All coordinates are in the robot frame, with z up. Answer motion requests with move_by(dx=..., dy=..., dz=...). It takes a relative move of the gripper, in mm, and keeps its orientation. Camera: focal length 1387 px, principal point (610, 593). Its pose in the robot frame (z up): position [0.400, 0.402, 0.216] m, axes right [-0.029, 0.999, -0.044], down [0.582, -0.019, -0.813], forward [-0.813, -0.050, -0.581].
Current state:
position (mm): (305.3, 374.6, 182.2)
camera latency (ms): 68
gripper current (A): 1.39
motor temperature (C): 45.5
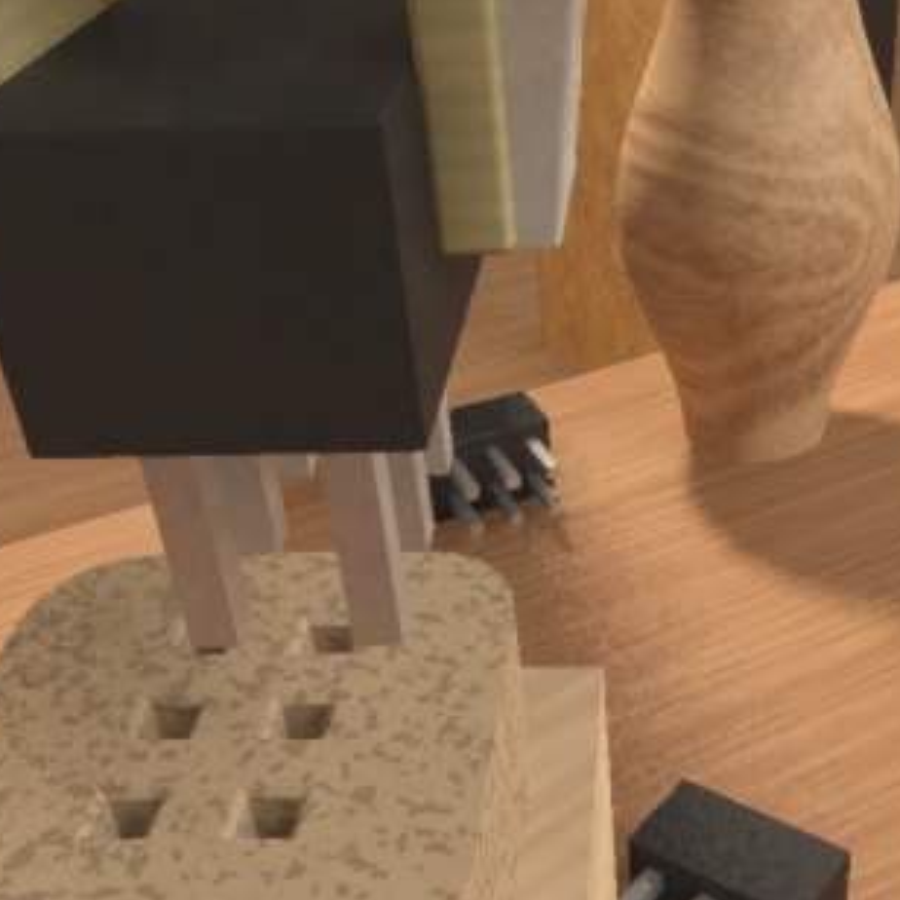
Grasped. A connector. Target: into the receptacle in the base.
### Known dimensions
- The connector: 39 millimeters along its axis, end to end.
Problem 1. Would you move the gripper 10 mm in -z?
move_by(dx=0.0, dy=0.0, dz=-10.0)
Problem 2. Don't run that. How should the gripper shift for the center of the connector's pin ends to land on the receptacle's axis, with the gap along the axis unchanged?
move_by(dx=-0.4, dy=-12.3, dz=0.0)
